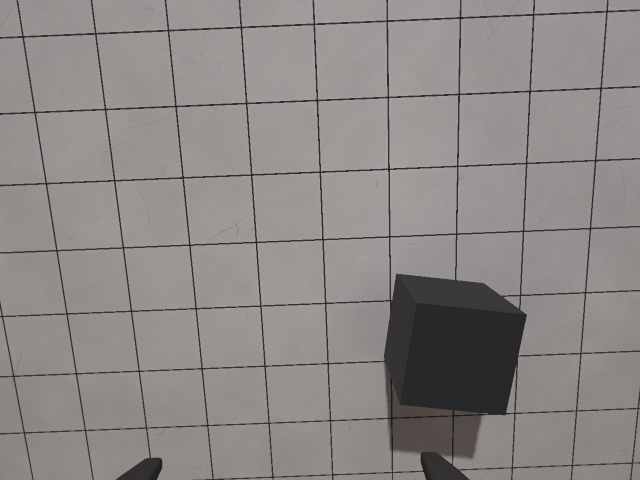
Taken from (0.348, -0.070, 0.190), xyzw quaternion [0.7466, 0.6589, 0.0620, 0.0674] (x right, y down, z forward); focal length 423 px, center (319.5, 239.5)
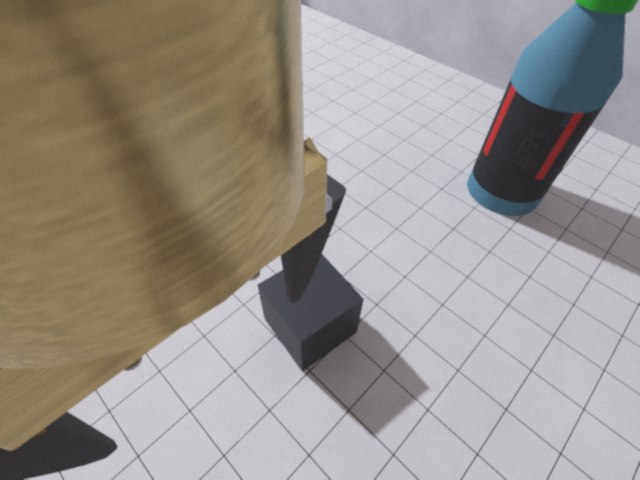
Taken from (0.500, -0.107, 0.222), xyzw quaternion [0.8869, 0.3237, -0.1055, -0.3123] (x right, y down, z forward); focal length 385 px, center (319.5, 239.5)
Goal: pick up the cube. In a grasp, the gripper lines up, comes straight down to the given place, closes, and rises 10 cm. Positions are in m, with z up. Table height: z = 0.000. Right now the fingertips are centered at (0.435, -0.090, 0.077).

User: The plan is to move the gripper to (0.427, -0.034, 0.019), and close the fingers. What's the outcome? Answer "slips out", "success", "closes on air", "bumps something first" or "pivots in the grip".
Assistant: success

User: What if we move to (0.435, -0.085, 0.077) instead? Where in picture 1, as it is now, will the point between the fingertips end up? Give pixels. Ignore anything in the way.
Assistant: (305, 458)

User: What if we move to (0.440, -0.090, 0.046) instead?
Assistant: (298, 414)

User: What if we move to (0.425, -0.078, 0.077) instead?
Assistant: (324, 424)

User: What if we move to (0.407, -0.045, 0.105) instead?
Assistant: (465, 413)
